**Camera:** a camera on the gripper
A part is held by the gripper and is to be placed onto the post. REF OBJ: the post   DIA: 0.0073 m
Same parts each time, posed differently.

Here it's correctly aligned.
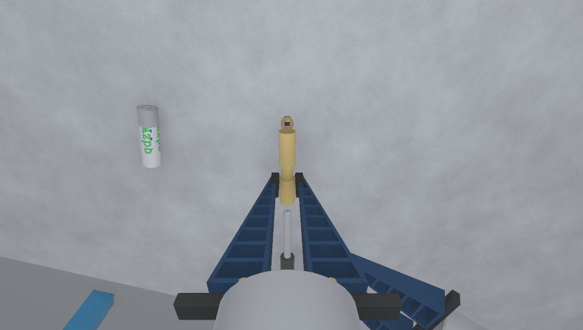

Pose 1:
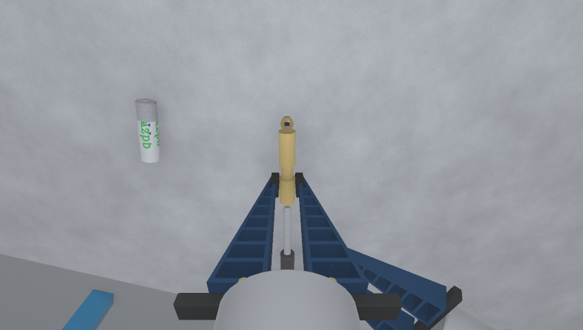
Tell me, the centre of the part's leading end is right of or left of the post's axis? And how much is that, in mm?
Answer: 0.0 mm

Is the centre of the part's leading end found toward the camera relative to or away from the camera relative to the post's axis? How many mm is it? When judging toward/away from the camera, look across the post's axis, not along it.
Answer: toward, 0.1 mm

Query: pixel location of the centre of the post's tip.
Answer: (287, 206)

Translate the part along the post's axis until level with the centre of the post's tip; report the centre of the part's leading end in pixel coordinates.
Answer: (287, 206)

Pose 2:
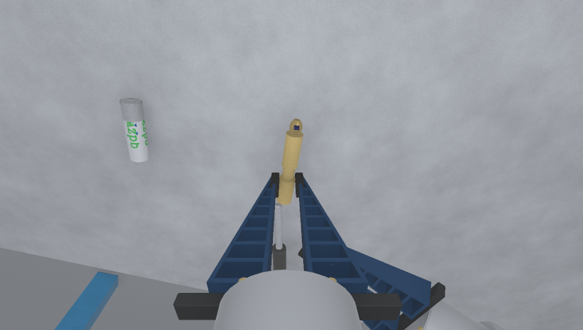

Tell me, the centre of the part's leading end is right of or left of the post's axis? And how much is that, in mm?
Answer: right, 5.7 mm

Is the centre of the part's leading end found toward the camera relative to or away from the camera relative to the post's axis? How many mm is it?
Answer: toward, 0.4 mm

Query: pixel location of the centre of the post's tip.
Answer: (277, 204)

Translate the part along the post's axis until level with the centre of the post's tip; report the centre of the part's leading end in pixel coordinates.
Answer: (284, 204)

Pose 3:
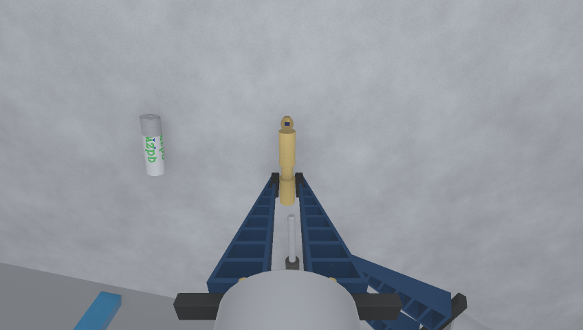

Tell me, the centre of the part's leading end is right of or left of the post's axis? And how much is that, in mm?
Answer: left, 3.3 mm

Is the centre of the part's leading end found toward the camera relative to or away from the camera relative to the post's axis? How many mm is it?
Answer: away, 1.9 mm

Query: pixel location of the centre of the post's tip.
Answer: (291, 215)

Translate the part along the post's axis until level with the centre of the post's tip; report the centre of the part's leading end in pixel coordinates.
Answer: (287, 214)

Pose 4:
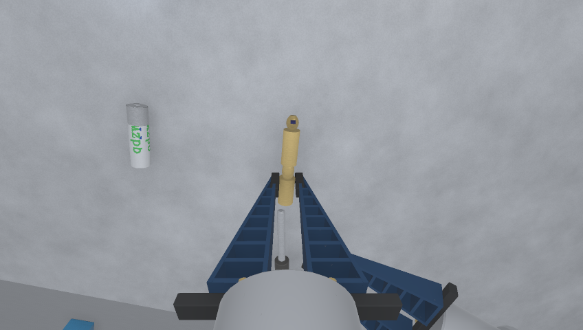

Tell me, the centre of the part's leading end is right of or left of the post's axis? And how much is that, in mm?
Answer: right, 4.0 mm

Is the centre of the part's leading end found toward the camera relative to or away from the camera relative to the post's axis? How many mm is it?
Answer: away, 0.1 mm

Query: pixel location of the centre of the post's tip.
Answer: (280, 210)

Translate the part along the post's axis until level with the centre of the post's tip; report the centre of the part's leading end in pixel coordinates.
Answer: (285, 210)
